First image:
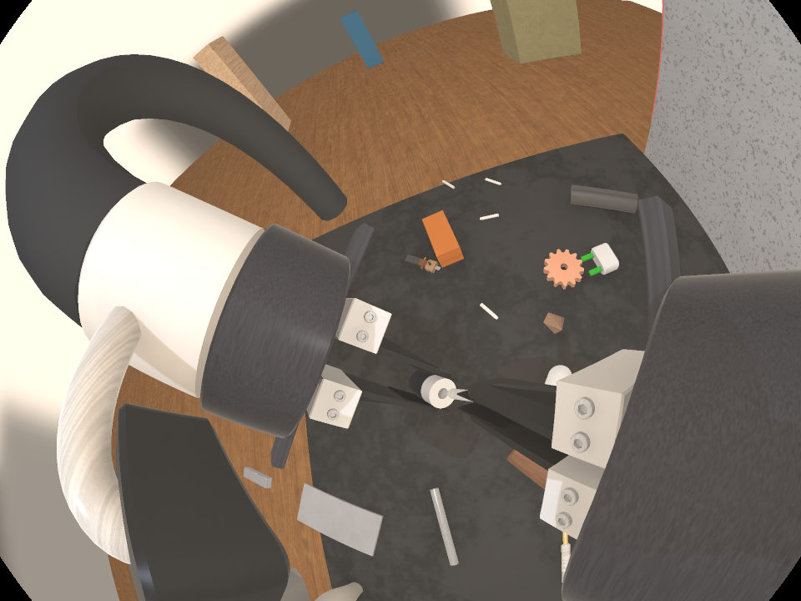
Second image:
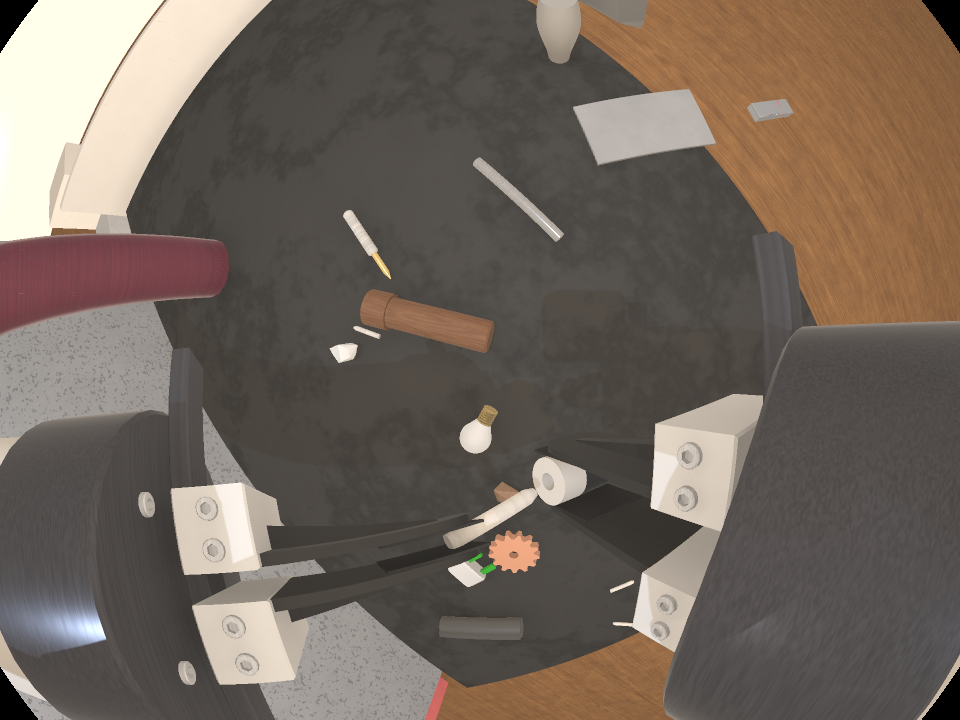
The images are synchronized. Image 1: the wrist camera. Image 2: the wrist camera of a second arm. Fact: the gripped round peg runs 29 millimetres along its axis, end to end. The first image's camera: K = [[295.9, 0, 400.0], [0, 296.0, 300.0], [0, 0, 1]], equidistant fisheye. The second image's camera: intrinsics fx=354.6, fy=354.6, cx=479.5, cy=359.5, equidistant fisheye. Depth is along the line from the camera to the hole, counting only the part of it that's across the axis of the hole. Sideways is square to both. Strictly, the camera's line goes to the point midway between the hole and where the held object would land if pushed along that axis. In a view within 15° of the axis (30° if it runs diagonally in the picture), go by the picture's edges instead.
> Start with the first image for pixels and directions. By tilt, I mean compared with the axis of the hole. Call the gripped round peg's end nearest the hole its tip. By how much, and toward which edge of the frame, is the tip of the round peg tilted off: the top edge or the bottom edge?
10° toward the bottom edge

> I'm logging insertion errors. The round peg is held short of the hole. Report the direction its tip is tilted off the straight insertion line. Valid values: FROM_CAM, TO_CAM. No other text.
FROM_CAM

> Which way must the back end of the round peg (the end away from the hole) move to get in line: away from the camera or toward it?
Away from the camera

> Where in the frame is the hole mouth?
(443, 393)

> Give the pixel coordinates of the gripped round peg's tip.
(449, 393)

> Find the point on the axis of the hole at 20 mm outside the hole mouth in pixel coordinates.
(466, 405)

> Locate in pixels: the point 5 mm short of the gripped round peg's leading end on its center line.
(455, 394)

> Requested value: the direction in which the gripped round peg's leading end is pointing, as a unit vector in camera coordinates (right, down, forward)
[-0.35, 0.22, 0.91]

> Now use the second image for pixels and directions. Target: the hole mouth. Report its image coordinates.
(547, 481)

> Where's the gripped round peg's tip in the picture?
(533, 492)

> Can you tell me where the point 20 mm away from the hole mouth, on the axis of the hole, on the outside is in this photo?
(489, 500)

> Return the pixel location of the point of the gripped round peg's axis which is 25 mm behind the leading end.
(462, 535)

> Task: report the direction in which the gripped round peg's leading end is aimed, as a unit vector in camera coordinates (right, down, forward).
[0.79, -0.25, 0.55]

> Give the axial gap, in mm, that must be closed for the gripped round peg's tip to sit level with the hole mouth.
5.7 mm

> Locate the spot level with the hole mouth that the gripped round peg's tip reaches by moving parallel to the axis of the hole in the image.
(549, 487)

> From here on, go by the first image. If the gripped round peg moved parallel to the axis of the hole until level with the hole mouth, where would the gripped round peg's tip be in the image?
(443, 390)
